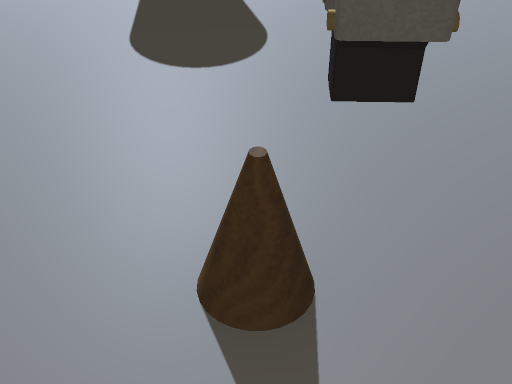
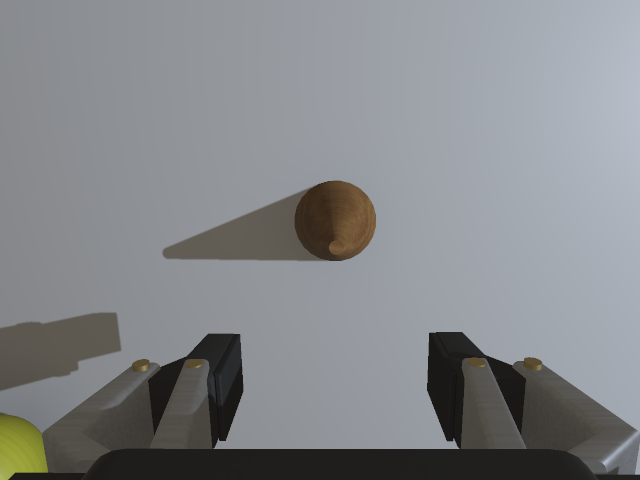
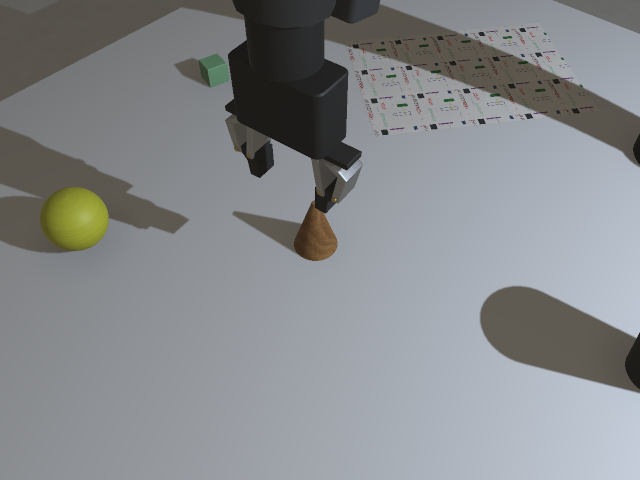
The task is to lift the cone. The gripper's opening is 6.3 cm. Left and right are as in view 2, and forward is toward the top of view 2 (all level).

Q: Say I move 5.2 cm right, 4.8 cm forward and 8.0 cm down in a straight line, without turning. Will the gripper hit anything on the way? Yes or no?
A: Yes
